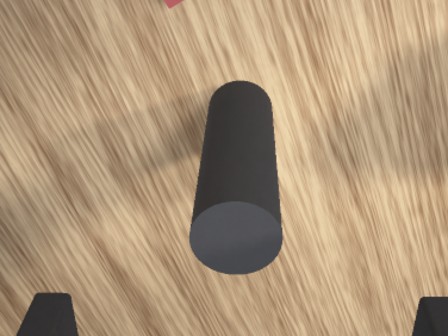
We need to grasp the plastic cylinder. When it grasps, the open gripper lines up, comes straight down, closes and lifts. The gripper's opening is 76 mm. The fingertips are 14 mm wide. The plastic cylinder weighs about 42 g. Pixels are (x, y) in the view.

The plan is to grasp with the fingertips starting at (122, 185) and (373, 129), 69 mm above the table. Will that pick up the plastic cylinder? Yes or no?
No
